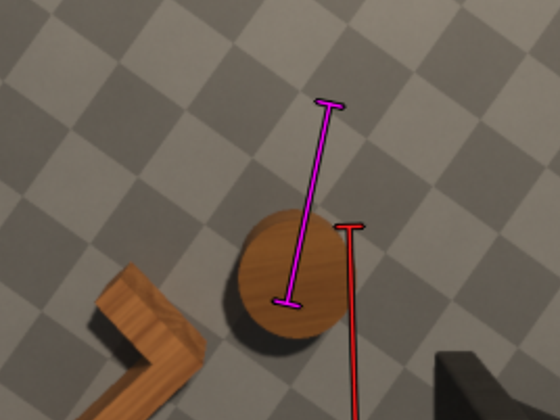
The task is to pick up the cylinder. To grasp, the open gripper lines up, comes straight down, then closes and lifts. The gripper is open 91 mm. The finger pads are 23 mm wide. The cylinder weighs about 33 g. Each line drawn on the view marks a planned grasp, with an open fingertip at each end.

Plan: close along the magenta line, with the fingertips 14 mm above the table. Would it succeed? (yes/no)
no
